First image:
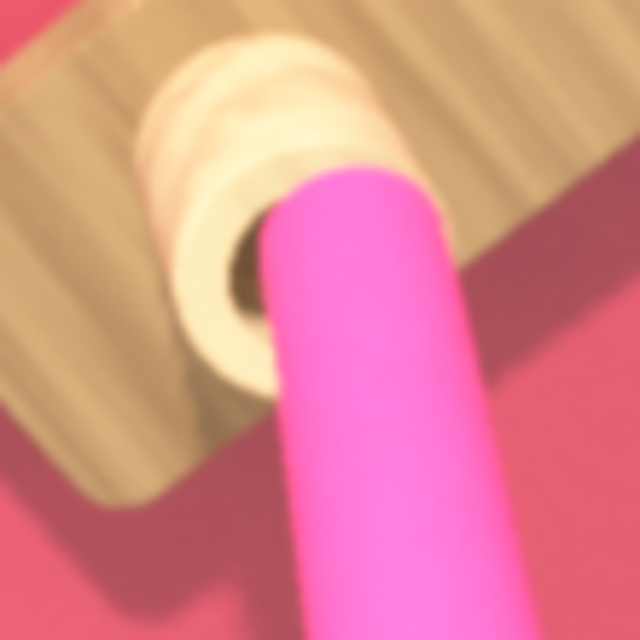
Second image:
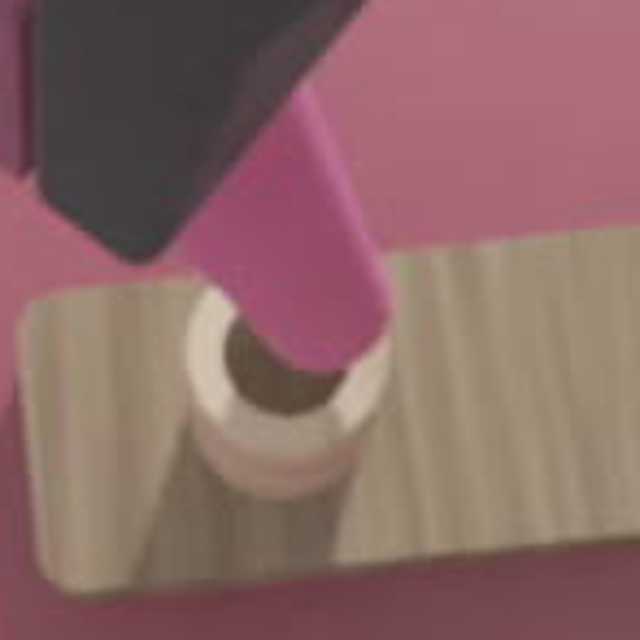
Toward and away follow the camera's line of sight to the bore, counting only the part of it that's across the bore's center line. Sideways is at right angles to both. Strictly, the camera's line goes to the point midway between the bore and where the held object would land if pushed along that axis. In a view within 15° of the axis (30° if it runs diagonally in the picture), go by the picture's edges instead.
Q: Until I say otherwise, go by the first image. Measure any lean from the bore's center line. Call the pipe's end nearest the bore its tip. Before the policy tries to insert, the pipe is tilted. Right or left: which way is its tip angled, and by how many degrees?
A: Right, 7 degrees

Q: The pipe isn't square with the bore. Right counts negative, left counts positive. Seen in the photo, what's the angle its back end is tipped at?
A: 7°

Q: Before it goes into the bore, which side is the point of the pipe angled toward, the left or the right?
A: It's angled toward the right.

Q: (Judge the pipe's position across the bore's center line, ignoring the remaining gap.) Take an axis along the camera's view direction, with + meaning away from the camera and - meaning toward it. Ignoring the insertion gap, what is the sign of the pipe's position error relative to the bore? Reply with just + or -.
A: -

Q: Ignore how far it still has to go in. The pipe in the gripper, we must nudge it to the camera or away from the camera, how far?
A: Away from the camera, 3.1 mm.

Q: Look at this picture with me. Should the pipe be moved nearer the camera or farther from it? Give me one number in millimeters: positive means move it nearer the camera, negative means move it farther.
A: -3.1 mm

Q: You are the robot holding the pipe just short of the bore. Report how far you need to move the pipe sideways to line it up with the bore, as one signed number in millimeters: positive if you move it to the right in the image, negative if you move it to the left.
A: -3.0 mm

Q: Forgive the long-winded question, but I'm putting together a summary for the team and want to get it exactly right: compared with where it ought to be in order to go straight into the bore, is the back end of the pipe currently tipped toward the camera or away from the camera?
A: Away
